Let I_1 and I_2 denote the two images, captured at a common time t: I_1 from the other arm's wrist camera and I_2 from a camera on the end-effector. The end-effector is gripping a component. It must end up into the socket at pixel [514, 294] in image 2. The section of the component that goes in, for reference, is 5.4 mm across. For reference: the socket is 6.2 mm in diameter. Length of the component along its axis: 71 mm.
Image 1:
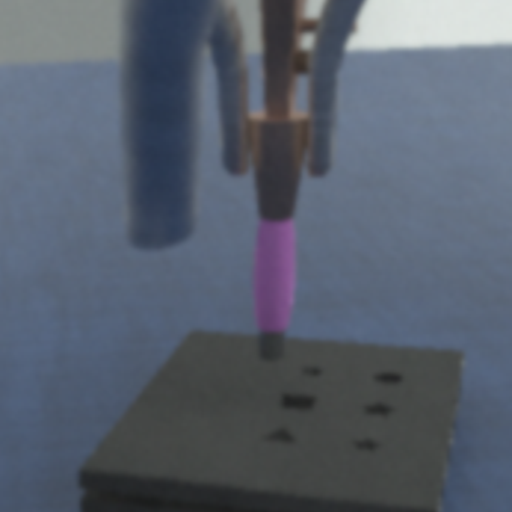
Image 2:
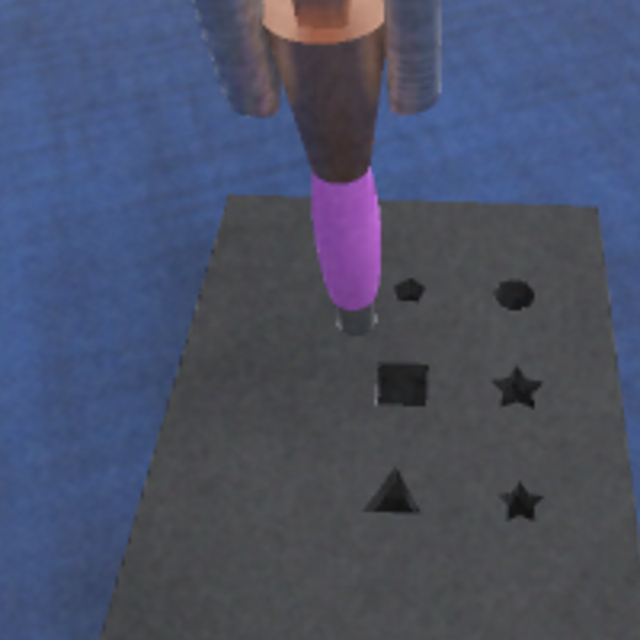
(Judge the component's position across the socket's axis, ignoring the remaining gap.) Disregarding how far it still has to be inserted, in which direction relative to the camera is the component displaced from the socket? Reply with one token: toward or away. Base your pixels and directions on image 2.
toward

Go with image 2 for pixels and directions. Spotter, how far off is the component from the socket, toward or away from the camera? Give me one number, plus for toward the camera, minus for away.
+12.0 mm

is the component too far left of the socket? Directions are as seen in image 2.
yes

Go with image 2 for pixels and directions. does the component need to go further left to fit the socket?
no

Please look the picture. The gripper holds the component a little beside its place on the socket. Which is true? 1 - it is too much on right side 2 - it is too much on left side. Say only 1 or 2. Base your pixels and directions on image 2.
2
